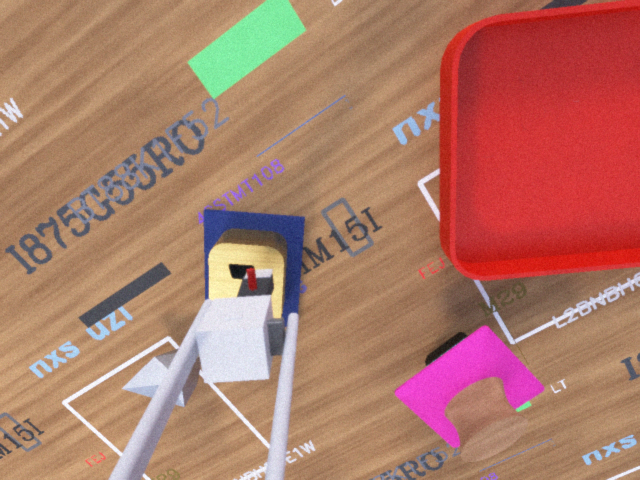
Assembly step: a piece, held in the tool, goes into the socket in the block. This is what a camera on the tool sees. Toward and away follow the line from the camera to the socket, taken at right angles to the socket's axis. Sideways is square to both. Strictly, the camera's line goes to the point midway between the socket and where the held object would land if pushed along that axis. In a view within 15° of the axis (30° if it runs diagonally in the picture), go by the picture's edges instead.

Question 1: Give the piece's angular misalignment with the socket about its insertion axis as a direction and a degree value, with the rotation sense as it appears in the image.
anticlockwise 9 deg

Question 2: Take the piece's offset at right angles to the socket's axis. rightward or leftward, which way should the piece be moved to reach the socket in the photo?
leftward

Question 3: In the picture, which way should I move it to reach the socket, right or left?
left

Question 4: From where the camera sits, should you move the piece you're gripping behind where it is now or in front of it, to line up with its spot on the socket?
Behind

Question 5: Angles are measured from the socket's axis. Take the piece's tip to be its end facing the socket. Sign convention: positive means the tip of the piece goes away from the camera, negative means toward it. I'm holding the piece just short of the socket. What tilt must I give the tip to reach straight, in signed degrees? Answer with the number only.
-3

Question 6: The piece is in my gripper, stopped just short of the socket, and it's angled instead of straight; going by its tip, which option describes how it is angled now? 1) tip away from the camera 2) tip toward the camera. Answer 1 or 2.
1

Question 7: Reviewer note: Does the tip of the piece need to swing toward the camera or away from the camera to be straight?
The tip needs to swing 3° toward the camera.
